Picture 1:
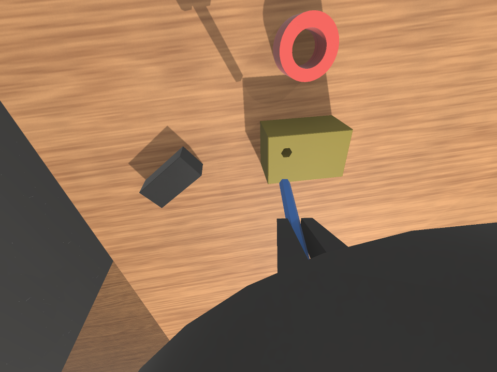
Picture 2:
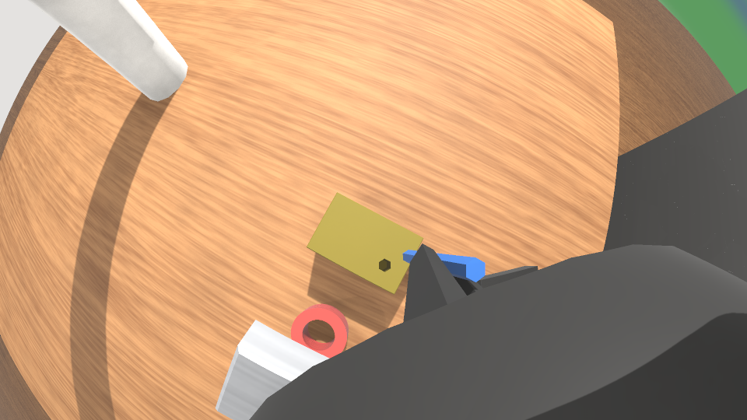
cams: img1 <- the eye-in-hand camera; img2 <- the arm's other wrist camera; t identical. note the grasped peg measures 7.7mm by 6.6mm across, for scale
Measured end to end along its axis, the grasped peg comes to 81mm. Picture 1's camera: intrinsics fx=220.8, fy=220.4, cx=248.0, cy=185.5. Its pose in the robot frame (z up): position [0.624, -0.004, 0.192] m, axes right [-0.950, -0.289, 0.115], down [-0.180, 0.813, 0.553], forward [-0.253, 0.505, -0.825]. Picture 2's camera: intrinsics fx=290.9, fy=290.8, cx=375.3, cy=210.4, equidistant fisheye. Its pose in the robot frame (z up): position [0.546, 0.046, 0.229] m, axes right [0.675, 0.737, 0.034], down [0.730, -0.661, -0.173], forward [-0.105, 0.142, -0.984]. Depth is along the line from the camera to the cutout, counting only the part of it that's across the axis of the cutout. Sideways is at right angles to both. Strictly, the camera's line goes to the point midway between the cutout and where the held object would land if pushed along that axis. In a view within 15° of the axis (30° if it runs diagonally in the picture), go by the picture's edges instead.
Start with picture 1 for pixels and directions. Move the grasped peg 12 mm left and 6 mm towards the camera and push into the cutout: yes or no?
No. That move goes the wrong way. Swing the grasped peg's rear end 6 degrees right and 4 degrees away from the camera, pivoting on its tip. Shift the grasped peg 12 mm right and 6 mm towards the camera. Then slide it straight in.
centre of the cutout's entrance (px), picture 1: (286, 152)
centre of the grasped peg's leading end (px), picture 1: (284, 183)
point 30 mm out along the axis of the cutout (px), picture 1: (298, 171)
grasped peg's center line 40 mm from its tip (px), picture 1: (293, 221)
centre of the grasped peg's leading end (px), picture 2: (408, 256)
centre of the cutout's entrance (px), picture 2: (384, 265)
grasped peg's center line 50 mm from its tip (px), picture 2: (440, 263)
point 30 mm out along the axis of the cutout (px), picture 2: (388, 266)
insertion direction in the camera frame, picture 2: [-0.03, 0.17, 0.98]
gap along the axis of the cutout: 27 mm
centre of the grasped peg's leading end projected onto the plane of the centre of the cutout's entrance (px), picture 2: (402, 257)
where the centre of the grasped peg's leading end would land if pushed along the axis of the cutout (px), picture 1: (276, 165)
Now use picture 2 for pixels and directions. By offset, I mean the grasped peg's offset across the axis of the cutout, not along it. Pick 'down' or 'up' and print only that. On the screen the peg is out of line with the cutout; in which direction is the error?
up
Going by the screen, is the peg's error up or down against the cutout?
The error is up on the screen.
